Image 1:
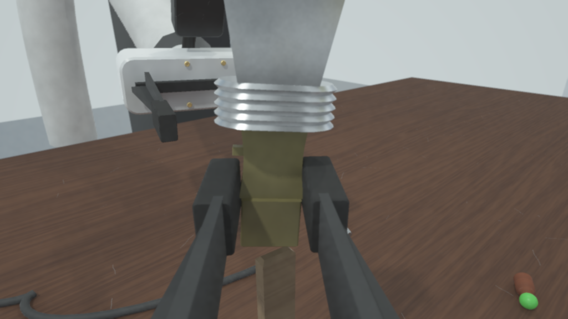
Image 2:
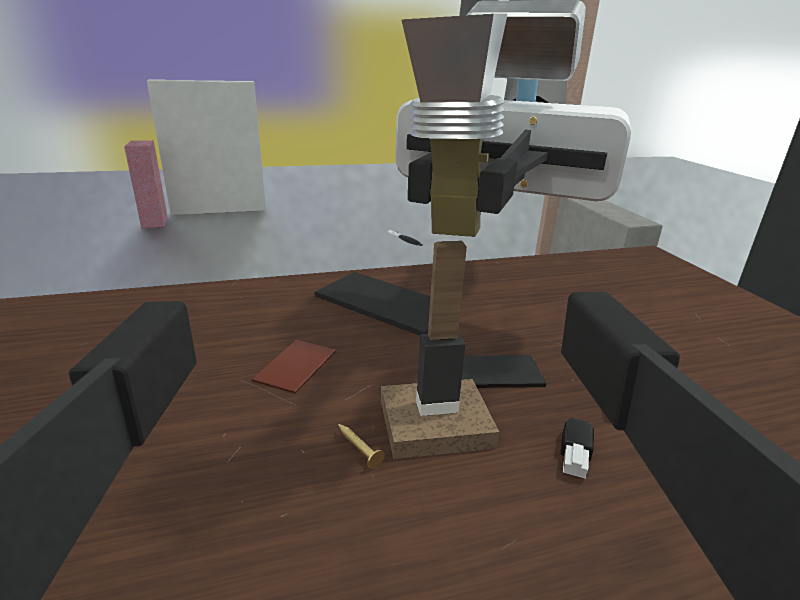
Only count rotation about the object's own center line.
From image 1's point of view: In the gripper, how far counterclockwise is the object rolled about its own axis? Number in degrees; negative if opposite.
2

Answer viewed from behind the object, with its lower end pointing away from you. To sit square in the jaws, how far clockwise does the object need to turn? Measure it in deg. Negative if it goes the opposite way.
2
